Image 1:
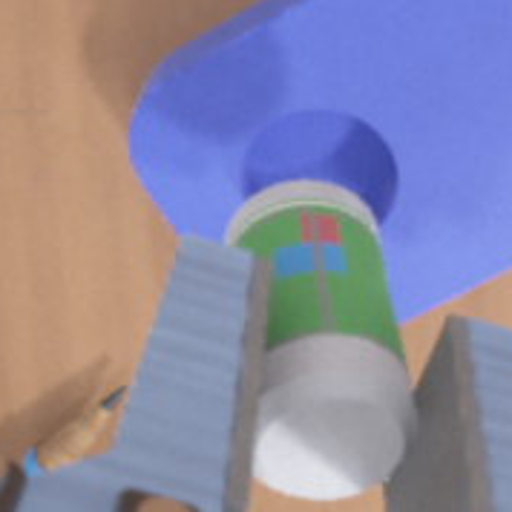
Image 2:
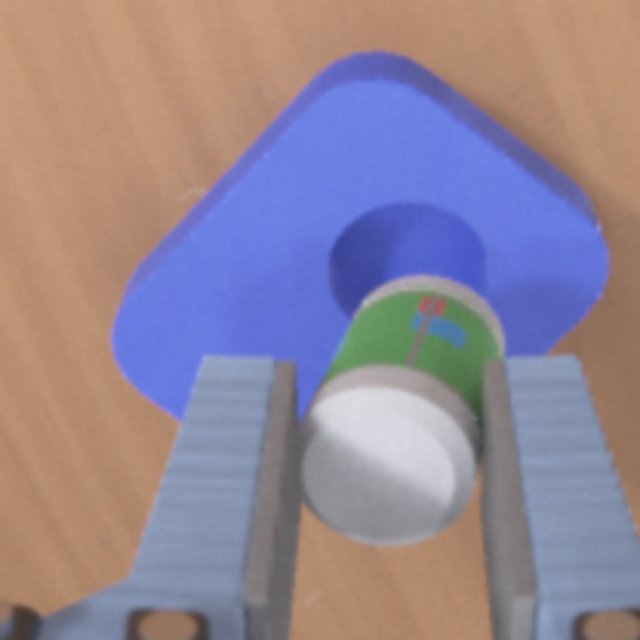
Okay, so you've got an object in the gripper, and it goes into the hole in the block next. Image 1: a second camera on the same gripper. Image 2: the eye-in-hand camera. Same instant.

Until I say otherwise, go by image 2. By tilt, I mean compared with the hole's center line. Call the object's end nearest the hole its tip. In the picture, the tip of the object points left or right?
right

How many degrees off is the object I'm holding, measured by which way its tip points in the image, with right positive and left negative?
9°

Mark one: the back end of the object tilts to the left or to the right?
left

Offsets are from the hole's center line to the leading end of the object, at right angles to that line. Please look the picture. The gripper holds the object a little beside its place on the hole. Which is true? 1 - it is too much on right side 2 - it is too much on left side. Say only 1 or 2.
1

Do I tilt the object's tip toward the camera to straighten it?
Yes.

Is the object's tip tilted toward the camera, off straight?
No.

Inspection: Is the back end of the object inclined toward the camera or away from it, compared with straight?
The back end is inclined 7° toward the camera.
